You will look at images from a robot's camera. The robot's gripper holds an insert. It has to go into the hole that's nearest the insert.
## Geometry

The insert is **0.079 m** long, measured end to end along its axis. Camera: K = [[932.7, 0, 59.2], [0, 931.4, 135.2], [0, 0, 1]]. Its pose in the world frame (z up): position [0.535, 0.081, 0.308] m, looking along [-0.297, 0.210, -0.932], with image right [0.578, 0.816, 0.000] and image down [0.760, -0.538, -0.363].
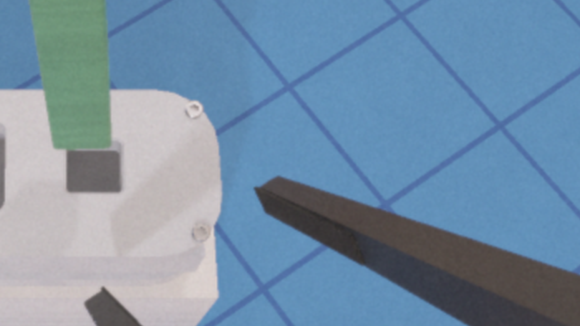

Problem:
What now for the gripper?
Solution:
Swing the insert's back end 5° right and 7° toward the camera, pivoting on its leading end. Move the insert 3.6 mm right and 2.5 mm toward the camera. Then slide it straight in.
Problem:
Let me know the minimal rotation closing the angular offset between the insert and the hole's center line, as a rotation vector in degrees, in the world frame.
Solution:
[1, 9, 0]
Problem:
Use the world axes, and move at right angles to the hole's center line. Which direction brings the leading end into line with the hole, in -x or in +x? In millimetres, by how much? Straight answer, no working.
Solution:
+x, 4.2 mm
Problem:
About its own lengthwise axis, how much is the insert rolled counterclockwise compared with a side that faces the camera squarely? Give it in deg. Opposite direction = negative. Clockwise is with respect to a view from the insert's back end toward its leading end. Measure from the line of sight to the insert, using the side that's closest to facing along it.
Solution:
-5
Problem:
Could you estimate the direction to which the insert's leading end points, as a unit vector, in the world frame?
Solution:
[0.15, -0.02, -0.99]
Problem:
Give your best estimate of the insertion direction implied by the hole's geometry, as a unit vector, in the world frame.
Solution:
[0.00, 0.00, -1.00]
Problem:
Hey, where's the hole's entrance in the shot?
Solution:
[94, 165]
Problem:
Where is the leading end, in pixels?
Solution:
[81, 123]
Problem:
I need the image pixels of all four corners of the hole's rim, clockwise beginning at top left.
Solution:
[66, 139], [121, 139], [122, 192], [66, 192]
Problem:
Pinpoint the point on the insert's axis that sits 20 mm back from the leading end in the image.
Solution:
[76, 73]
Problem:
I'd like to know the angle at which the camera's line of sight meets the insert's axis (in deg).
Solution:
30°
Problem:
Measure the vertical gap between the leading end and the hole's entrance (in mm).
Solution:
20.2 mm
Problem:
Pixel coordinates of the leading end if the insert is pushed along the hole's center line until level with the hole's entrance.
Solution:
[80, 154]
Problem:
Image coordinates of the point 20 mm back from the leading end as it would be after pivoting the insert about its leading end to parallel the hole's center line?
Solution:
[84, 85]
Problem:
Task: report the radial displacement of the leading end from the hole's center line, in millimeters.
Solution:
4.3 mm
